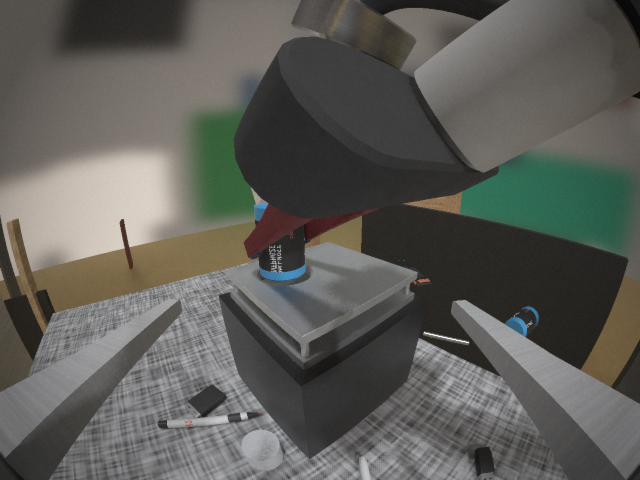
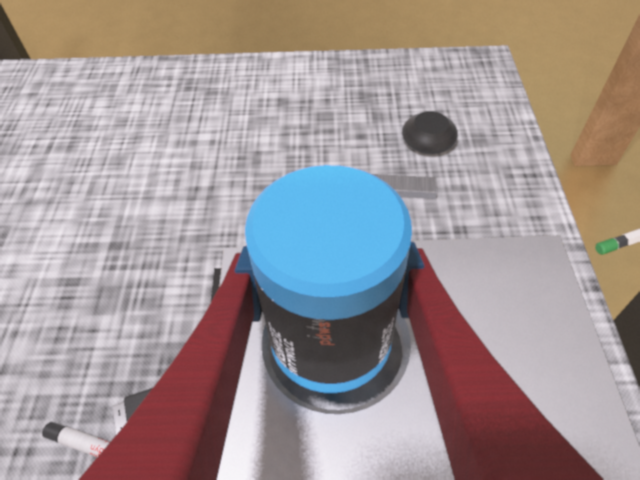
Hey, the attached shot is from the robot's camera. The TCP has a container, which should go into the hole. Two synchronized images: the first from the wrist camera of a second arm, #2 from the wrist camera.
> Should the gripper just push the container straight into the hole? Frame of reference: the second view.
Yes. It's lined up and straight, so slide it straight in.
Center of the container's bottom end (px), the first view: [282, 272]
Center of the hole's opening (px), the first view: [285, 272]
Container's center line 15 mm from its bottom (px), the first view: [281, 255]
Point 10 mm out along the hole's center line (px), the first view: [284, 261]
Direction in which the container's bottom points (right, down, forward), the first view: [0.01, 0.95, 0.30]
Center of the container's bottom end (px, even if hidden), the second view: [331, 336]
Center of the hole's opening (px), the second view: [335, 339]
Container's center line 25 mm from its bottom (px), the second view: [330, 295]
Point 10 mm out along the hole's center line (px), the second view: [335, 324]
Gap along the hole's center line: 0.1 mm
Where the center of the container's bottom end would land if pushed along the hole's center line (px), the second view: [331, 336]
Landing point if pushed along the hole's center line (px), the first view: [282, 272]
